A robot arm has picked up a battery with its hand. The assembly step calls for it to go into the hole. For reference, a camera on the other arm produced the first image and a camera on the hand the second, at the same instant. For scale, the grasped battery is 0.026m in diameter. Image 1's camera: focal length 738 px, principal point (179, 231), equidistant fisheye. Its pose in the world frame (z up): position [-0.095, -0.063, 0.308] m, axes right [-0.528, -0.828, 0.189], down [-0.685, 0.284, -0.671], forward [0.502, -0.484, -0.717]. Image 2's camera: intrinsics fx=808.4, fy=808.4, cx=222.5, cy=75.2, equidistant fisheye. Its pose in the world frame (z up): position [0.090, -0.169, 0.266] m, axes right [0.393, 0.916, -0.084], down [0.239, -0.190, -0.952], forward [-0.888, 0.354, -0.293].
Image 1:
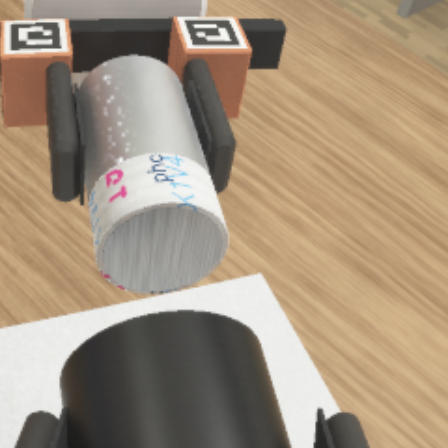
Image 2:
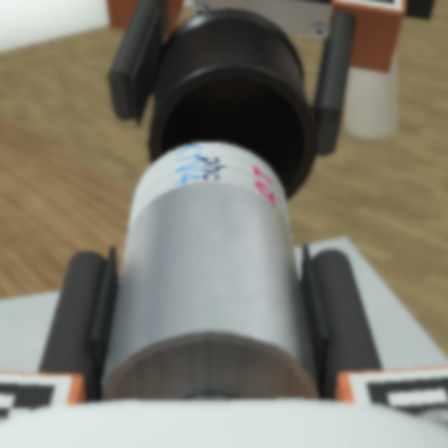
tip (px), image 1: (163, 252)
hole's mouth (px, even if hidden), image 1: (161, 371)
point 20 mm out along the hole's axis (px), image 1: (143, 280)
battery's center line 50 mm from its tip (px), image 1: (129, 100)
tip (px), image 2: (209, 211)
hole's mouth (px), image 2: (233, 146)
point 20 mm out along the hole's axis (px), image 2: (236, 191)
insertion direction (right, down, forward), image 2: [-0.02, -0.32, 0.95]
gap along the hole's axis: 27 mm
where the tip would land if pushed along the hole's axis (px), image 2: (209, 147)
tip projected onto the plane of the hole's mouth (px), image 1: (189, 369)

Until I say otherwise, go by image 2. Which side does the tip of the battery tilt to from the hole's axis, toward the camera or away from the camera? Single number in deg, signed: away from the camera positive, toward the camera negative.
-1

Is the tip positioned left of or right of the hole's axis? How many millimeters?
left, 5 mm

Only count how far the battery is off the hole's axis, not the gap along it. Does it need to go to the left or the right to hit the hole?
right

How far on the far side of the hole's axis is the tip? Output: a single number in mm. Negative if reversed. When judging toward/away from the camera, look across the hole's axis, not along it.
0
